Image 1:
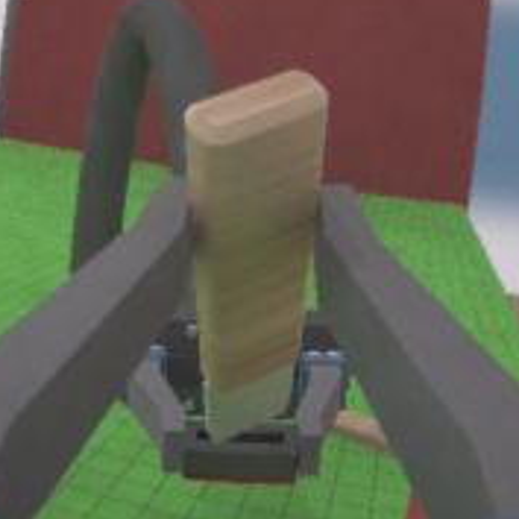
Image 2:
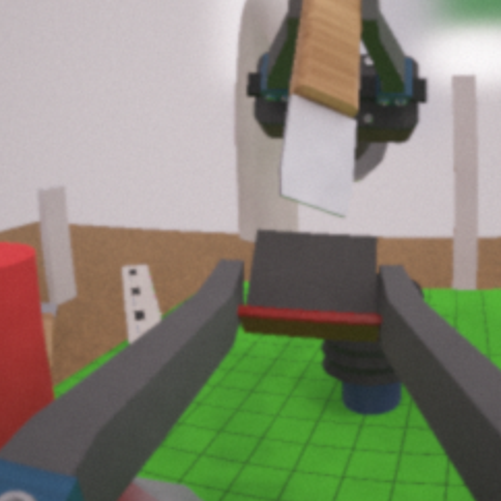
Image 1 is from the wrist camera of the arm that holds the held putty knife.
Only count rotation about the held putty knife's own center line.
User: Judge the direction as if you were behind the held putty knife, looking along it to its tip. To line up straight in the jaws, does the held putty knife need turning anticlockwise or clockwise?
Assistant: Clockwise
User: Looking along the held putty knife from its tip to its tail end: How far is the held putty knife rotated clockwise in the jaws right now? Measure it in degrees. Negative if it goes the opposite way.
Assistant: 31
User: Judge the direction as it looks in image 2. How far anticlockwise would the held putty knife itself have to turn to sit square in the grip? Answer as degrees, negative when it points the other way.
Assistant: 31
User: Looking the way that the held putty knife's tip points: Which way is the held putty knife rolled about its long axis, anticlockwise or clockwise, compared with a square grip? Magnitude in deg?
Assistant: Anticlockwise, 31 degrees
